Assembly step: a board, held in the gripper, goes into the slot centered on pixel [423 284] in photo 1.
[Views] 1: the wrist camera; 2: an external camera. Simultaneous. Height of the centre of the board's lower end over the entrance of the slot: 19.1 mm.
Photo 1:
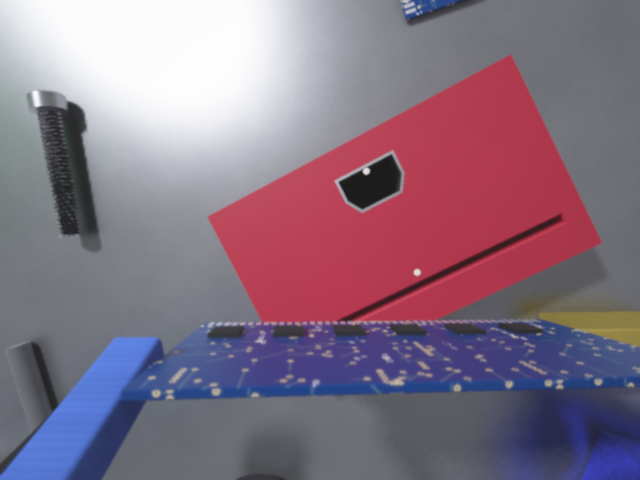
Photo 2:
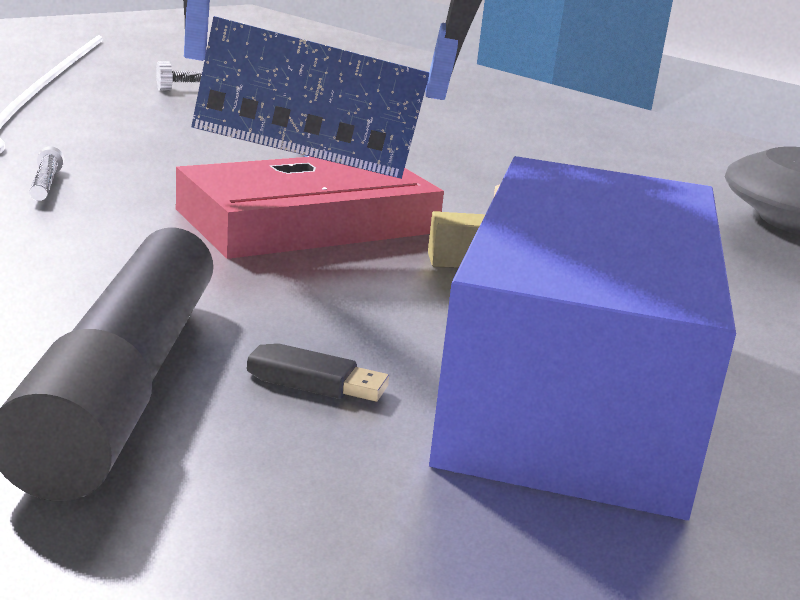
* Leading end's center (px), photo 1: (379, 323)
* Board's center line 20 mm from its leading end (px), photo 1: (399, 341)
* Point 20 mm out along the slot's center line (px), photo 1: (436, 300)
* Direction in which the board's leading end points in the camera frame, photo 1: [-0.09, 0.03, 1.00]
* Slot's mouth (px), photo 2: (329, 192)
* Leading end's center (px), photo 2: (298, 153)
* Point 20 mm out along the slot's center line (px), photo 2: (332, 149)
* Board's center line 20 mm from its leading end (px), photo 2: (308, 108)
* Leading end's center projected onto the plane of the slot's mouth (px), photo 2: (295, 195)
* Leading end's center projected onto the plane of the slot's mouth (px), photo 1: (376, 305)
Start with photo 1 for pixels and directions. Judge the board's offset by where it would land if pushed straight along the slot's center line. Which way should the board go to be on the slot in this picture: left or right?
right
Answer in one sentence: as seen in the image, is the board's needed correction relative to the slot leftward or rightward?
Its needed correction is rightward.
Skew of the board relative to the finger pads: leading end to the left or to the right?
Left
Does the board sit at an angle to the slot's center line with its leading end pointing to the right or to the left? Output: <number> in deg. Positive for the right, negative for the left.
-10
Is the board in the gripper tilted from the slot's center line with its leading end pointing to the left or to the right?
Left
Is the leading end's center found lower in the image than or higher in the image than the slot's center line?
Lower
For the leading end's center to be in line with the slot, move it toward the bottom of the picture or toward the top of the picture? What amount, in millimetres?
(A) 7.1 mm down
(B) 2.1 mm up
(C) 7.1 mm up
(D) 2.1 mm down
C
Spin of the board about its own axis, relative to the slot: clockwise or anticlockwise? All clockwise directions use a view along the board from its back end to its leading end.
Clockwise
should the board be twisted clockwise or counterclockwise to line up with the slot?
counterclockwise
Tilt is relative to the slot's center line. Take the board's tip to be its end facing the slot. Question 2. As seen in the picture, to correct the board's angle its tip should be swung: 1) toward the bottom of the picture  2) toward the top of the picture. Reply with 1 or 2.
2
